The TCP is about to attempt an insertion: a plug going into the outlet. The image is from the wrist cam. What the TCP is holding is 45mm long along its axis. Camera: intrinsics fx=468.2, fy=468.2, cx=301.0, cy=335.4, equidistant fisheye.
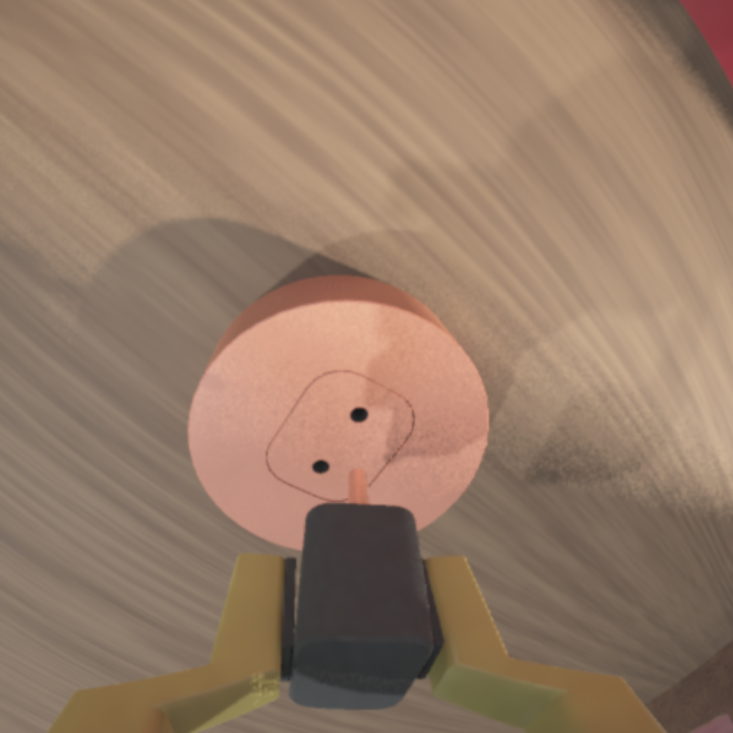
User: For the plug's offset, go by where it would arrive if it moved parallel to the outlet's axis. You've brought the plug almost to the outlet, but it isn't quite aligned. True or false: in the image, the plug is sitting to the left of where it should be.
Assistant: False
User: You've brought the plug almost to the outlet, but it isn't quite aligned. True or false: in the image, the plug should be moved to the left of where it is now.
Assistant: True
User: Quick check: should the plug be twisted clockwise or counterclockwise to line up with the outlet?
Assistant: clockwise
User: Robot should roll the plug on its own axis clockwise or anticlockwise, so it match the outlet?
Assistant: clockwise
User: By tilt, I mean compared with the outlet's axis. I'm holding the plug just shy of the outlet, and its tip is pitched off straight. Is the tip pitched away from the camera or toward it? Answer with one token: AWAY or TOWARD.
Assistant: TOWARD
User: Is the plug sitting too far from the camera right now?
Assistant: Yes
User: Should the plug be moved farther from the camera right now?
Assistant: No
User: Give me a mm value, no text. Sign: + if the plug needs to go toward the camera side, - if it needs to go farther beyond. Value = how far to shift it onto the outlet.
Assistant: 5.3
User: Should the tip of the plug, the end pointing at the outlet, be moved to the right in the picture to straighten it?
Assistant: No
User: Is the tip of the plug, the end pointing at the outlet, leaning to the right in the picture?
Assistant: Yes
